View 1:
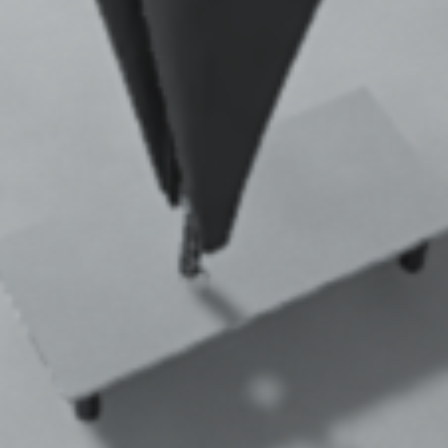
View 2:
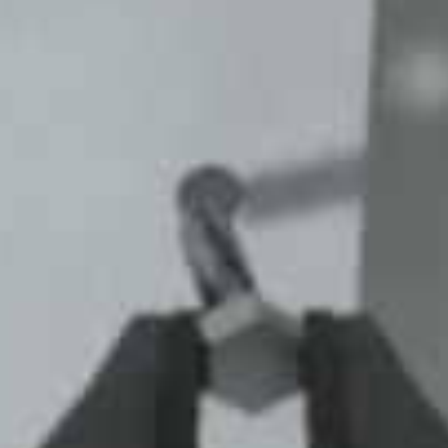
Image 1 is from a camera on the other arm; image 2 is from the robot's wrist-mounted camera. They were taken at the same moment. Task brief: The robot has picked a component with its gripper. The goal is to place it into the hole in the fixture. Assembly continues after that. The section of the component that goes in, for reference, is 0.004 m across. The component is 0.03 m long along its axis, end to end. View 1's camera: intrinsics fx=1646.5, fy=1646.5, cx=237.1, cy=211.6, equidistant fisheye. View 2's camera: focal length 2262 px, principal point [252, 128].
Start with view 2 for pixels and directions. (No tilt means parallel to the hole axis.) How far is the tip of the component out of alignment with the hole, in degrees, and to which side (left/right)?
7 degrees, left
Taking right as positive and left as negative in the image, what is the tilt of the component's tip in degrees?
-7°
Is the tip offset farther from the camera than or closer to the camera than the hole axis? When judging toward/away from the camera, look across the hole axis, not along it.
farther
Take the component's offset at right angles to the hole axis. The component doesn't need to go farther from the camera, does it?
No, it doesn't.
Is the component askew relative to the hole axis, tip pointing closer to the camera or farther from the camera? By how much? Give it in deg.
farther, 1°
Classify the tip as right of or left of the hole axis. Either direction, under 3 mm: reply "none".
none
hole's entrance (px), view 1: [195, 278]
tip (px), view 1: [188, 269]
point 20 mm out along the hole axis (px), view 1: [196, 215]
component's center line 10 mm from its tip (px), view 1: [192, 243]
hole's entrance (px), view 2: [210, 198]
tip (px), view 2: [203, 226]
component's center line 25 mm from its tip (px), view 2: [245, 340]
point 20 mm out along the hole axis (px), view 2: [205, 284]
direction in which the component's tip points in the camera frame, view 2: [-0.13, -0.24, 0.96]
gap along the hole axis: 0.003 m
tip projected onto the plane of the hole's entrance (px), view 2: [204, 213]
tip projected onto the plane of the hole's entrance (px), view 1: [188, 279]
